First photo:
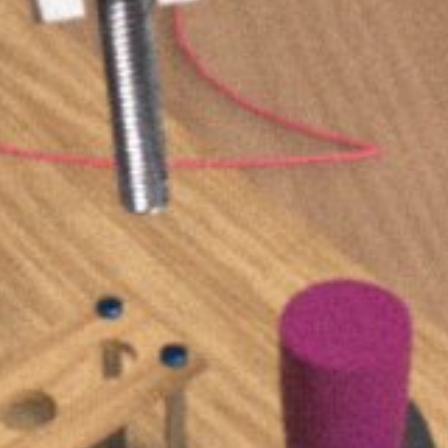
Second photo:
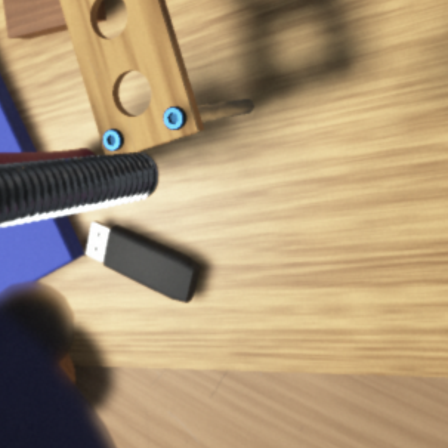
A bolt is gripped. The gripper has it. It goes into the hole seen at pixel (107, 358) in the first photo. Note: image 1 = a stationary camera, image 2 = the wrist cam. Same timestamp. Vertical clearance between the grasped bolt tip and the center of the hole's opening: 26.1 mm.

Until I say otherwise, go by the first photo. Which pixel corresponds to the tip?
(144, 198)

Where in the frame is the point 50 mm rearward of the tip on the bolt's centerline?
(126, 30)

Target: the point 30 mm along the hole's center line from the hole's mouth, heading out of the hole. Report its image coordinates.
(102, 259)

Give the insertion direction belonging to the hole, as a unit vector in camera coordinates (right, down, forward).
[0.02, 0.77, 0.63]

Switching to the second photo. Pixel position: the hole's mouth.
(131, 93)

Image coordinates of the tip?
(140, 175)

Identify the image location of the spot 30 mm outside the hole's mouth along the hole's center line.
(66, 100)

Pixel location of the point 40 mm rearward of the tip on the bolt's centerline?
(25, 191)

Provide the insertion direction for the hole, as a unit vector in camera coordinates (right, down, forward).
[0.60, -0.13, 0.79]

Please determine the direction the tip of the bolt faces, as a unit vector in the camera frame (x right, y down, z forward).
[0.63, -0.06, 0.77]

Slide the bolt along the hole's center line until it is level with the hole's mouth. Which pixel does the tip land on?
(191, 161)

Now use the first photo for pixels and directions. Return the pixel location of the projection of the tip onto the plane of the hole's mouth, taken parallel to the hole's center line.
(148, 283)

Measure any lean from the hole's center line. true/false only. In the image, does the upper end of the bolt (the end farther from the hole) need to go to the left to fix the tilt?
false

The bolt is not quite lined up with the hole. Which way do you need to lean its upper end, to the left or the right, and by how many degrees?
To the right, 3°

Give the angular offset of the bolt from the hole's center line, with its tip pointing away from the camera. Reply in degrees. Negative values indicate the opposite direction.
3

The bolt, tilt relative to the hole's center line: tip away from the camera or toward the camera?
away

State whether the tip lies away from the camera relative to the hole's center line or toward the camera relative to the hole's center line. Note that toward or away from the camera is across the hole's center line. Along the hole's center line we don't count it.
away

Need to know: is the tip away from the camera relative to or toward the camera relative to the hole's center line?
away
